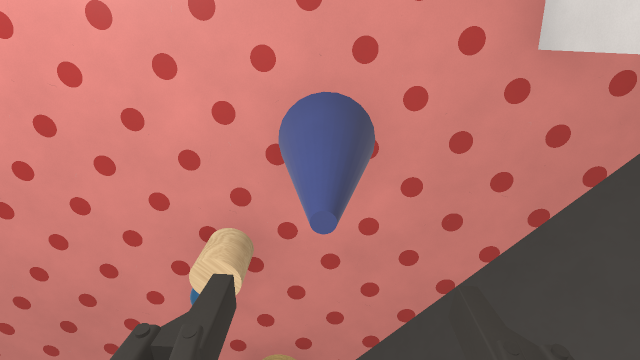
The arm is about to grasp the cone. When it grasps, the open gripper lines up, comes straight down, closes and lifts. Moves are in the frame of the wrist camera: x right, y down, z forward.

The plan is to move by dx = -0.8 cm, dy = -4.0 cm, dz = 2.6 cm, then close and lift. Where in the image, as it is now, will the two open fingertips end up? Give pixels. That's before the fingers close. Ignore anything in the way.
(232, 193) and (413, 201)

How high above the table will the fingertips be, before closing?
9.6 cm

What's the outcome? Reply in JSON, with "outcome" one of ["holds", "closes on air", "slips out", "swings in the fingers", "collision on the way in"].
{"outcome": "holds"}

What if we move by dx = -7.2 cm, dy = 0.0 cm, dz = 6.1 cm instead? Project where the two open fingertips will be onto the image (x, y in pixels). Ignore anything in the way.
(144, 256) and (291, 263)

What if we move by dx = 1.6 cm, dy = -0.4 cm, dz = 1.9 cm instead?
(280, 269) and (470, 278)
